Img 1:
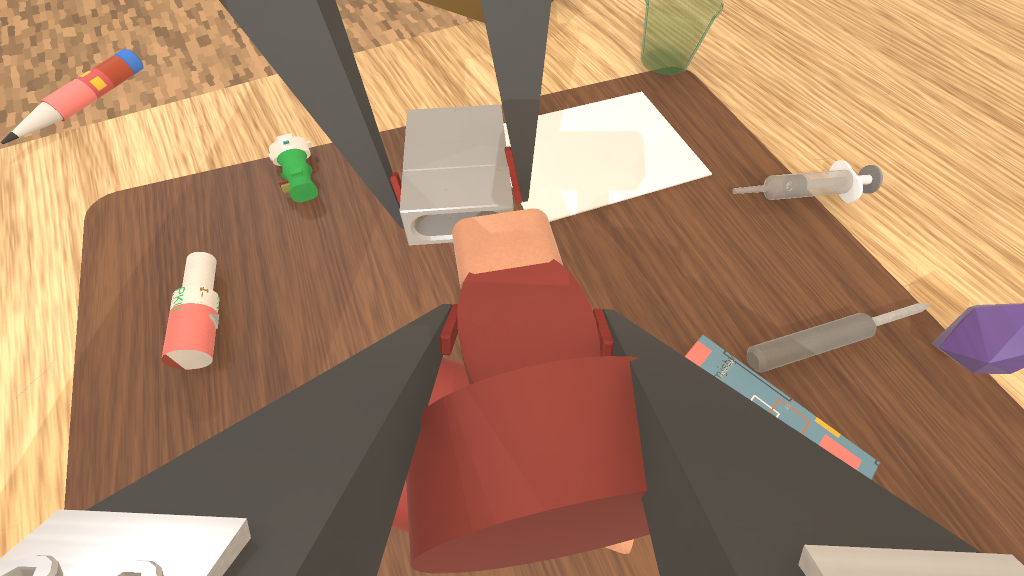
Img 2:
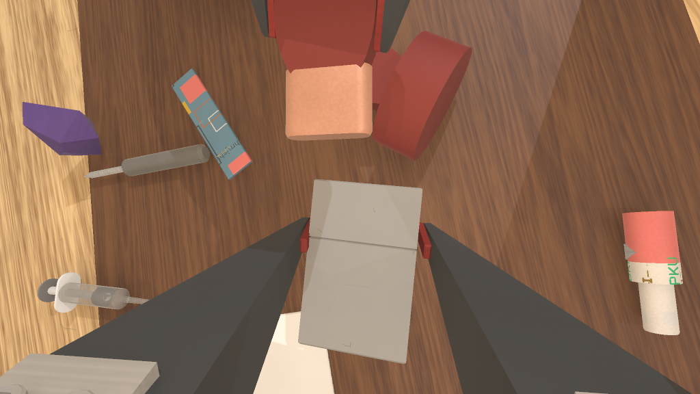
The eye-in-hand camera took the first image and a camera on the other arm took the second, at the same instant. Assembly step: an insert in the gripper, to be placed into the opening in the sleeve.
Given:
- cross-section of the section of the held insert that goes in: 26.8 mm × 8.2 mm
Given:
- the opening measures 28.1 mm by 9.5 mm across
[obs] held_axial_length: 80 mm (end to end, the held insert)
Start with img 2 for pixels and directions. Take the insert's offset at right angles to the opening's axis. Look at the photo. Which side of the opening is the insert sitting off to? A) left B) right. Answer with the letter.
A

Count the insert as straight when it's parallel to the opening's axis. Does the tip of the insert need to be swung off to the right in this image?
No.

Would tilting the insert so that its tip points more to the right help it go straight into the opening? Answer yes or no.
no

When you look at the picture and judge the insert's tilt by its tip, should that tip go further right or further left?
The tip should go further left.

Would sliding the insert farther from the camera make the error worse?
No

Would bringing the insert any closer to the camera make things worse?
Yes

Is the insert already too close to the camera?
Yes
